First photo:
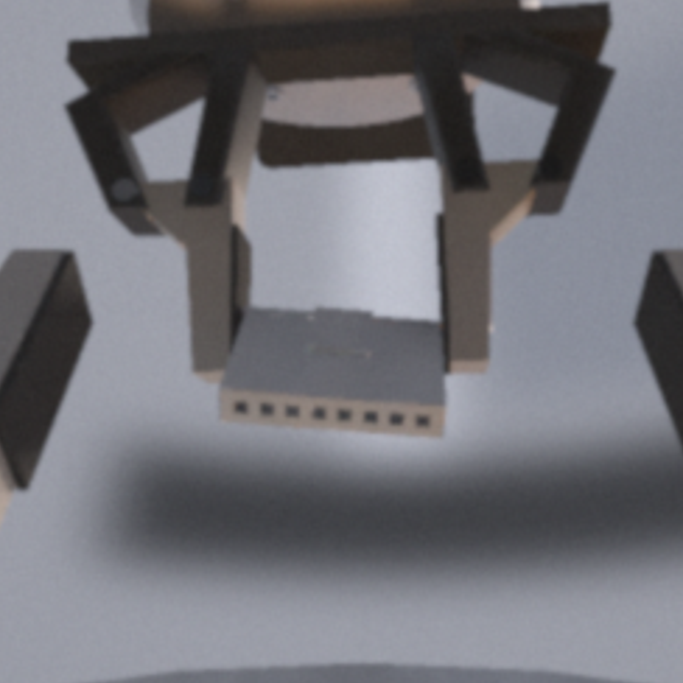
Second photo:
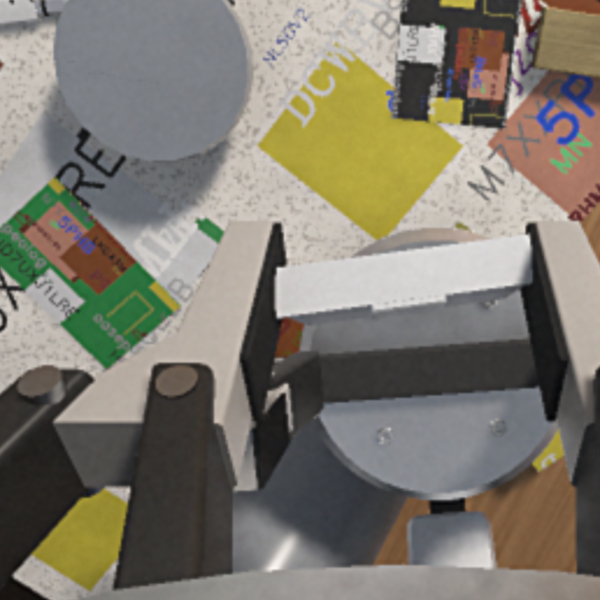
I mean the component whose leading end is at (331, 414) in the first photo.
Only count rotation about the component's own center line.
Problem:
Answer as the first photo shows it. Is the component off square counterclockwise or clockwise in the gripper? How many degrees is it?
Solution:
Clockwise, 8°
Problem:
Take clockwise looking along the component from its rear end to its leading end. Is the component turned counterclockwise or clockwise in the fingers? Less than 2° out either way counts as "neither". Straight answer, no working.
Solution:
Counterclockwise
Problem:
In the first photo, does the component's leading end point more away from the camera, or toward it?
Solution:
Toward
